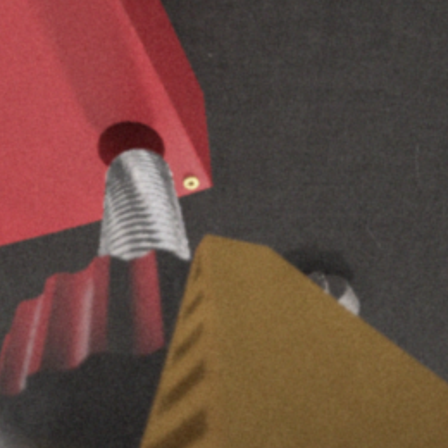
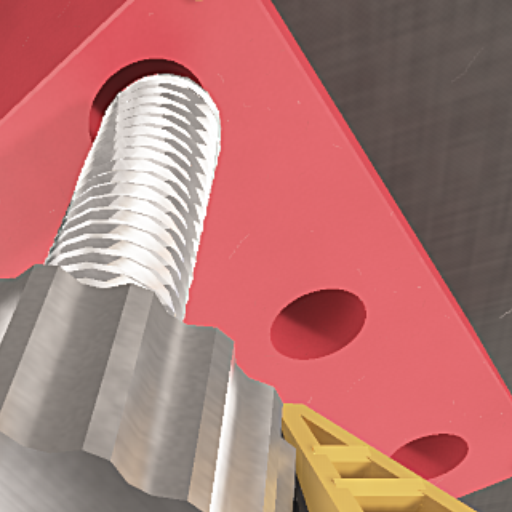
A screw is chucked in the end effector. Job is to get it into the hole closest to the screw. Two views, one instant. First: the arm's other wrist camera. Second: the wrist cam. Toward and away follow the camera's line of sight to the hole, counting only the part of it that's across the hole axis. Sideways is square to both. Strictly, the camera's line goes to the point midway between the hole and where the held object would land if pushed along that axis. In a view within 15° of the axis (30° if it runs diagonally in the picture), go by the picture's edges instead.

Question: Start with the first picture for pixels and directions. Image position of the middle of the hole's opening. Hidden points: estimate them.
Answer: x=130, y=149

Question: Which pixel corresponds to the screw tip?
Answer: x=138, y=178

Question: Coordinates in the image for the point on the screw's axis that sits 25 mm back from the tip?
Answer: x=141, y=222

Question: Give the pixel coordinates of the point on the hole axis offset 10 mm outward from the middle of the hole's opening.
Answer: x=128, y=170

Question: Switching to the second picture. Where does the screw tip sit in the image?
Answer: x=162, y=132

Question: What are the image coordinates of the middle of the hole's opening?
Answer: x=147, y=119

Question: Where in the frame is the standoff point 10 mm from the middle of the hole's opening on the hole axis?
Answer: x=153, y=148

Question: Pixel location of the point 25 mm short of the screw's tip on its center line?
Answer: x=136, y=214

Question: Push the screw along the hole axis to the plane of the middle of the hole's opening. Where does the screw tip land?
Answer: x=154, y=99

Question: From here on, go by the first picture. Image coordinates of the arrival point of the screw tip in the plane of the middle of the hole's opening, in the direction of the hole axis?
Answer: x=141, y=154

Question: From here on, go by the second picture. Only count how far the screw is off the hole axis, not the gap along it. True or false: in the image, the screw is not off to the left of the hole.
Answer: True

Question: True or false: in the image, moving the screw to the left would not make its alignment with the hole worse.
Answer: True

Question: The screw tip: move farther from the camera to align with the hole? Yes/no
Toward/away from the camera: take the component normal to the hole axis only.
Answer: Yes
